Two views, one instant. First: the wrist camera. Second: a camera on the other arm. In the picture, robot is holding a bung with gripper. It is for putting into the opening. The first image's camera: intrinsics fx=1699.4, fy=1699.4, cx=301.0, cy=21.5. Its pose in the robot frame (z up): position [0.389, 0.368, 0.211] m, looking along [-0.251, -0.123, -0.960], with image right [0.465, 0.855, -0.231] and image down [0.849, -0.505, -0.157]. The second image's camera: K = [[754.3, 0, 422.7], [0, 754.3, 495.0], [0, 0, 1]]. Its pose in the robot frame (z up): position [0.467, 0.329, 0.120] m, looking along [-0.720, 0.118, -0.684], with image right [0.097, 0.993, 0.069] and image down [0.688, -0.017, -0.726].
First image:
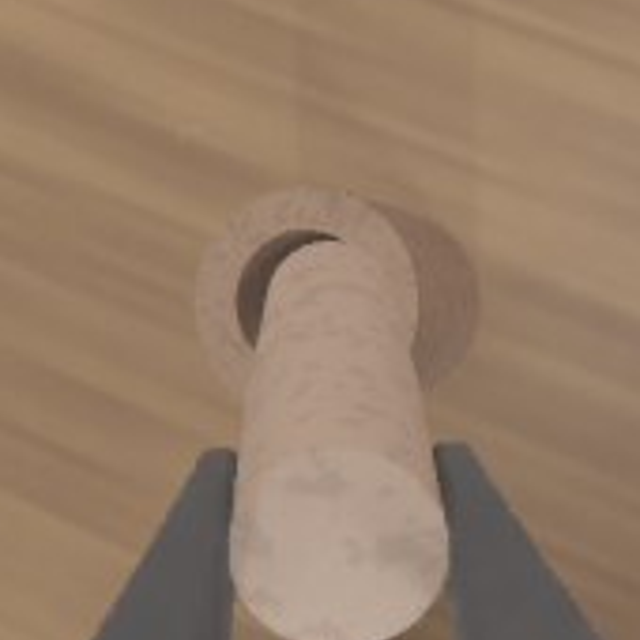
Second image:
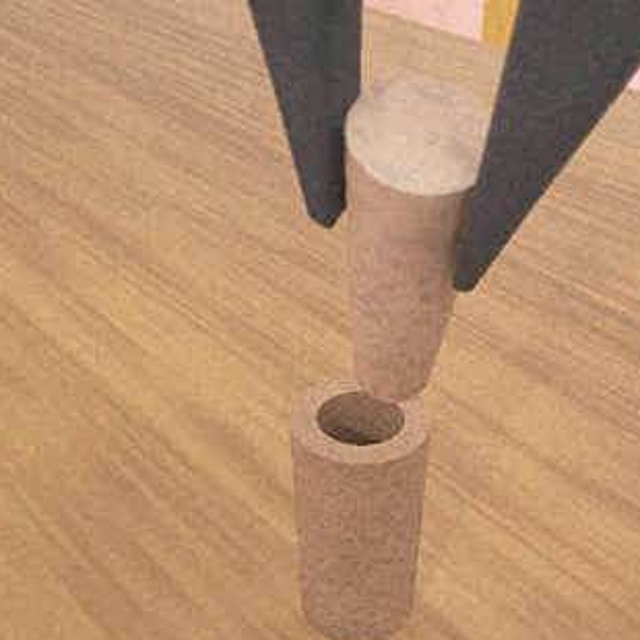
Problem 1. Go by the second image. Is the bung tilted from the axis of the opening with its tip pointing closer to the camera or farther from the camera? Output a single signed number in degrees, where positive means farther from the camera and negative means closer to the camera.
26
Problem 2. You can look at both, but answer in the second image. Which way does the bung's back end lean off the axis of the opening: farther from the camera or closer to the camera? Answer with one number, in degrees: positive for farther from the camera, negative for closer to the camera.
-26
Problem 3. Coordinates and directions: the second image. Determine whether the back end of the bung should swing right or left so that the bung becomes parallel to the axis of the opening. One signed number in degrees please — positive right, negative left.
-2
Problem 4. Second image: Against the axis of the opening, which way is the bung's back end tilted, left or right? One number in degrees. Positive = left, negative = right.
-2
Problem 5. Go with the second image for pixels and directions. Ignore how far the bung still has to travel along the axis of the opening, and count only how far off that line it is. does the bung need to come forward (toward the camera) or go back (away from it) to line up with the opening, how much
back, 2 mm
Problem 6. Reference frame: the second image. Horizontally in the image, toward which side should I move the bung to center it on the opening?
The left.
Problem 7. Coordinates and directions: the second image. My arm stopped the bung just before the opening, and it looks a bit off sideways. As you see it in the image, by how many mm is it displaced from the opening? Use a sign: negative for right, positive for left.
-5 mm
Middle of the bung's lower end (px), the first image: [330, 300]
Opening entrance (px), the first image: [304, 302]
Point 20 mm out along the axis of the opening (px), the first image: [252, 302]
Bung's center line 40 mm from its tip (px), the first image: [337, 523]
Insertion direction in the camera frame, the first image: [0.23, 0.16, 0.96]
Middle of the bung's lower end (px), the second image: [391, 368]
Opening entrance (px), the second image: [360, 417]
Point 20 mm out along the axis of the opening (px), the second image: [362, 305]
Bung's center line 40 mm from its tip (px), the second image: [419, 162]
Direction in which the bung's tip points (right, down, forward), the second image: [-0.11, 0.36, 0.93]
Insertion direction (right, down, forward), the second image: [-0.07, 0.73, 0.68]
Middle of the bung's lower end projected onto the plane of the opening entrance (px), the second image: [389, 425]
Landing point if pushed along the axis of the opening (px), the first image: [354, 300]
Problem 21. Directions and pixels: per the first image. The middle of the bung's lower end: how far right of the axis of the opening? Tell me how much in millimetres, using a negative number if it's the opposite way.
5
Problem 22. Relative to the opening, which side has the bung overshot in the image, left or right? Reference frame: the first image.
Right
